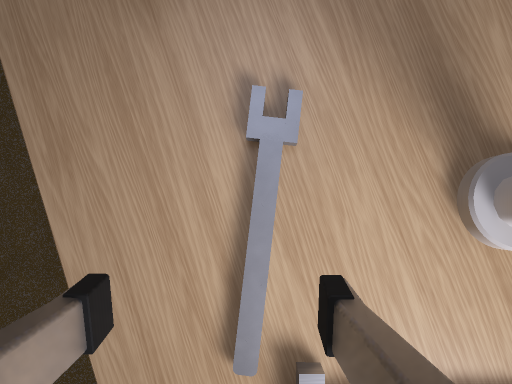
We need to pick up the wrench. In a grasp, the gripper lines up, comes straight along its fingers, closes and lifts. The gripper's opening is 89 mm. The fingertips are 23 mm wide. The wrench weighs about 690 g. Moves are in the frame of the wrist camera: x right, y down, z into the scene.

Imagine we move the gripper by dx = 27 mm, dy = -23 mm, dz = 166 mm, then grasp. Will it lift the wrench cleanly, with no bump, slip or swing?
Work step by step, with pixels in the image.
Open fingertips: (218, 218) and (313, 218)
Their height above the table: 7 mm
Way in: clear.
The fingers overlap it by 9 mm from their tips.
Width at the pads: 24 mm
Once gripped, the pads press on it about 5° from head-on.
Weight: about 690 g
Center of mass: (262, 213)
The pads can hold that.
Answer: Yes.
